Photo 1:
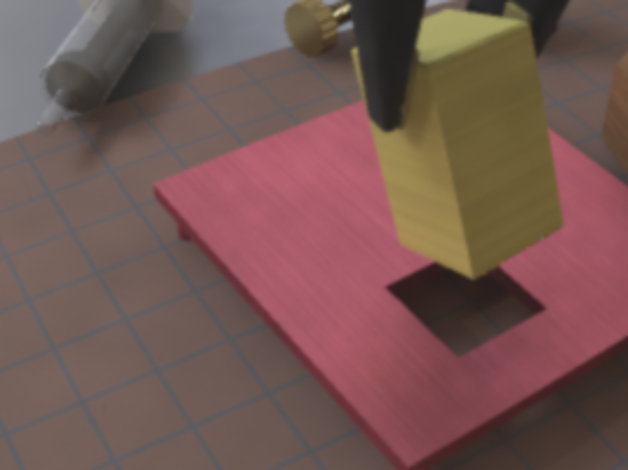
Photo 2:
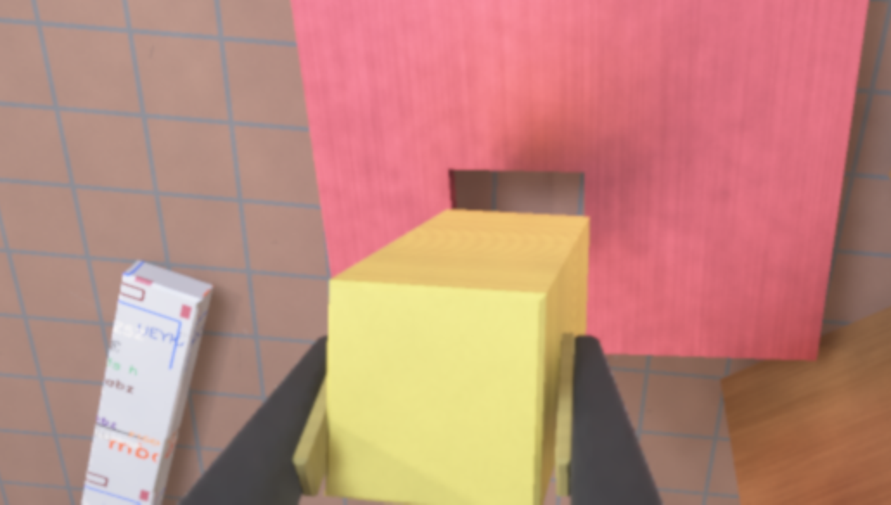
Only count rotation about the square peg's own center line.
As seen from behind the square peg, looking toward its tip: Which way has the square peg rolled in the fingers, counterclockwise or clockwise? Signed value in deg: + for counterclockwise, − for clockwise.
-2
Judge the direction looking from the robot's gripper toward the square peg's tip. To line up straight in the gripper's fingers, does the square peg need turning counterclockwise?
Yes
